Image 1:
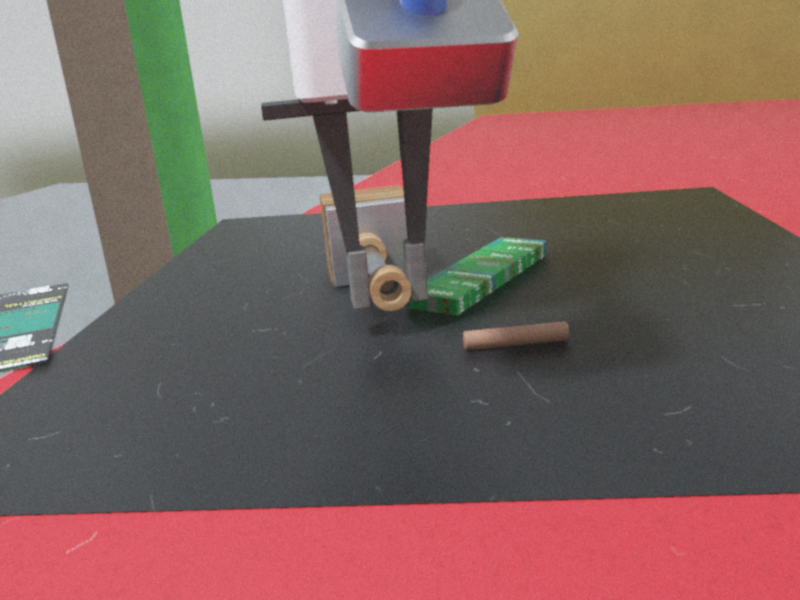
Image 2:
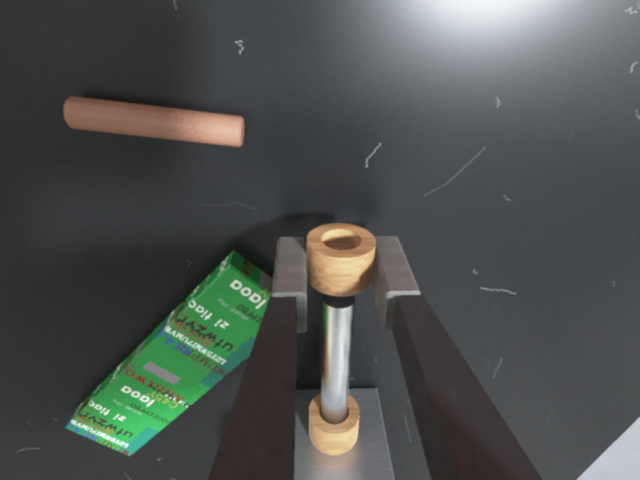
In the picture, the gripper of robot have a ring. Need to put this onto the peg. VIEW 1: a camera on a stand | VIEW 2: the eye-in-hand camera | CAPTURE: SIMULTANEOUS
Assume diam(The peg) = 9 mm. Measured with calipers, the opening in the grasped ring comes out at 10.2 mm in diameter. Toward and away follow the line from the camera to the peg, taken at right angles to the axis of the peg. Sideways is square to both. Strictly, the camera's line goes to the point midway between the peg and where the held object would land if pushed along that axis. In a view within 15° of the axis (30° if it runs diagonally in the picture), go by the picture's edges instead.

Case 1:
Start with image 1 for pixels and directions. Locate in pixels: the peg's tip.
(383, 281)
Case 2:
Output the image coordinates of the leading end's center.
(387, 283)
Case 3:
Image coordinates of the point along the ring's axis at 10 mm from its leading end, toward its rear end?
(390, 290)
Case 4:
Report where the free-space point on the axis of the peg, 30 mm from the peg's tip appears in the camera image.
(394, 303)
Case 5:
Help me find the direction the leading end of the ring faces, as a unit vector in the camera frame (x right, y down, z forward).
[-0.15, -0.31, 0.94]
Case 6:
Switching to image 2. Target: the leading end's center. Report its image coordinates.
(338, 276)
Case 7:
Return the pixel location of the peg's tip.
(338, 298)
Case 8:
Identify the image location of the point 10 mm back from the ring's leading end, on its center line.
(340, 244)
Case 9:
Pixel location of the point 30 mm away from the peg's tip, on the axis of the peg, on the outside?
(343, 199)
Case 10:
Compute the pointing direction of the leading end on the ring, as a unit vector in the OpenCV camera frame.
[-0.03, 0.86, 0.51]
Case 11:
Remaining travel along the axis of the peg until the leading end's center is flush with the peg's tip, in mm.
8 mm
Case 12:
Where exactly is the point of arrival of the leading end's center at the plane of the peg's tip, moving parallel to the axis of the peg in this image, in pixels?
(337, 301)
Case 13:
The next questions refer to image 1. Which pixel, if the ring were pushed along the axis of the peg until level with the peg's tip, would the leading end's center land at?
(384, 278)
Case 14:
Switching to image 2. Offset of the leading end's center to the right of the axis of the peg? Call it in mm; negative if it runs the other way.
0
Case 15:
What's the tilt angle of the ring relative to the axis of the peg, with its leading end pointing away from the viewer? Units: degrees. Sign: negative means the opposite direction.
0
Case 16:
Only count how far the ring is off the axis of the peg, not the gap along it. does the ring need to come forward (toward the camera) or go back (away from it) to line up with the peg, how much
back, 2 mm
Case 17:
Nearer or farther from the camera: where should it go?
farther
